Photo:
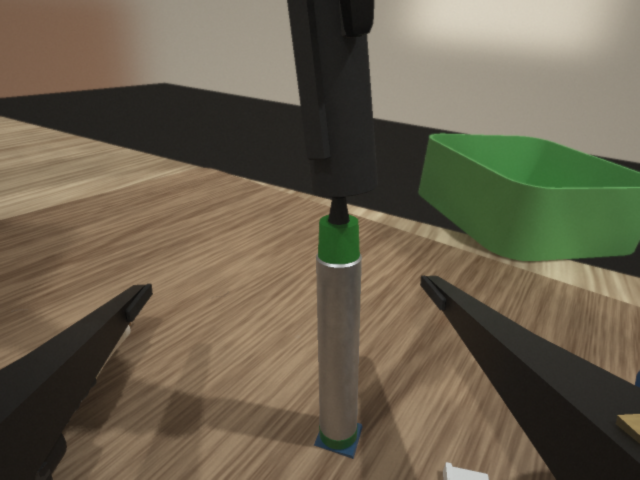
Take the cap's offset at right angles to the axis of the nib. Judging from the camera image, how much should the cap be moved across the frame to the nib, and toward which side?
1.7 mm toward the left

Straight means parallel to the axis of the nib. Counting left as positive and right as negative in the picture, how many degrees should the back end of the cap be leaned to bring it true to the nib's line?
-6.1°

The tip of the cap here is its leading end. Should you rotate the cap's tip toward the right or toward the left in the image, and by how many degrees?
Toward the left, 6.1°

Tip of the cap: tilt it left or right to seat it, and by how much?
Left by 6.1°

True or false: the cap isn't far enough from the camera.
True

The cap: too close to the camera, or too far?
Too close

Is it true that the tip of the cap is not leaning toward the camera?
No

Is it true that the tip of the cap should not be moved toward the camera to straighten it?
Yes

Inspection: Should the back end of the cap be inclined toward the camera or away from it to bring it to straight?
The back end should be inclined 4.3° toward the camera.
